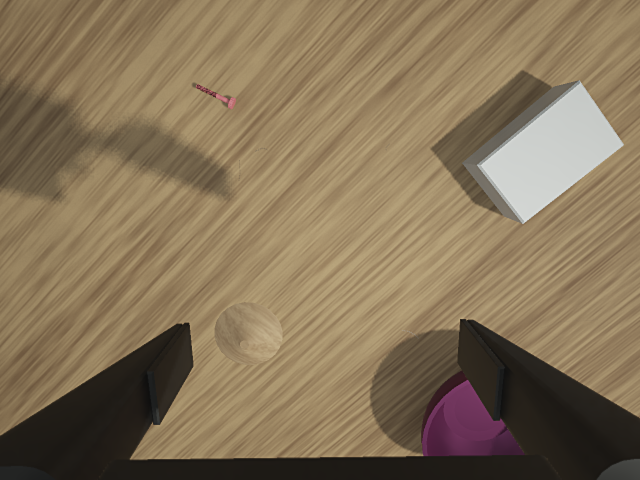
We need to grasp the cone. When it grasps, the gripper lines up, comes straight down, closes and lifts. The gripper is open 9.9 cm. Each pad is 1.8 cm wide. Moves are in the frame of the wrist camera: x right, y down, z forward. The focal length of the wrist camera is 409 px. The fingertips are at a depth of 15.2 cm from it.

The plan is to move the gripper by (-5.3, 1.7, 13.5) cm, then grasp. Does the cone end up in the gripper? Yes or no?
No

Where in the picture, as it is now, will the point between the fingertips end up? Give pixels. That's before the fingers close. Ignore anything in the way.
(246, 318)

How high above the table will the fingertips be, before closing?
0.9 cm

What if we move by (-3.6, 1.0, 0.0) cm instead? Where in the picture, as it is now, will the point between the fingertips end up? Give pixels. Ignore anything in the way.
(227, 369)

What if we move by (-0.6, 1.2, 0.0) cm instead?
(309, 374)

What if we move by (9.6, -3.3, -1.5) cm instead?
(611, 255)

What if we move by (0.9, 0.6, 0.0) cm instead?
(348, 359)

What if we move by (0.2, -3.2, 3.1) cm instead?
(328, 254)

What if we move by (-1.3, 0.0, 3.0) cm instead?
(294, 325)

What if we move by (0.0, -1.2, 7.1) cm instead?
(323, 287)

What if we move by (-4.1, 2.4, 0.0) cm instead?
(213, 407)
